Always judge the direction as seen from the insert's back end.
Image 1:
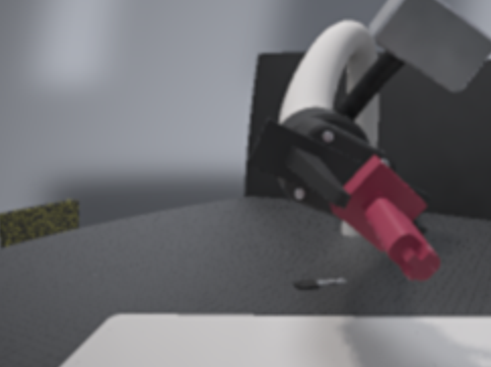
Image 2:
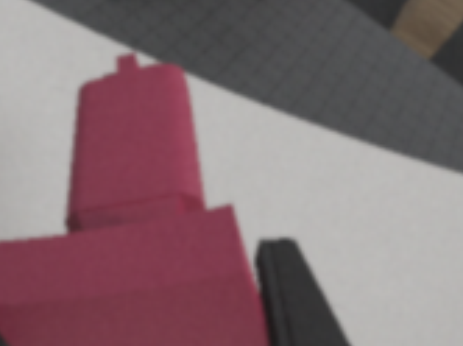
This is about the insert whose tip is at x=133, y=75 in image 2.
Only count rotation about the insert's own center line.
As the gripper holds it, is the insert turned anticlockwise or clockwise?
anticlockwise
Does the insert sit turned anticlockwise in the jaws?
yes
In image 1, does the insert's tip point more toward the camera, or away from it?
toward
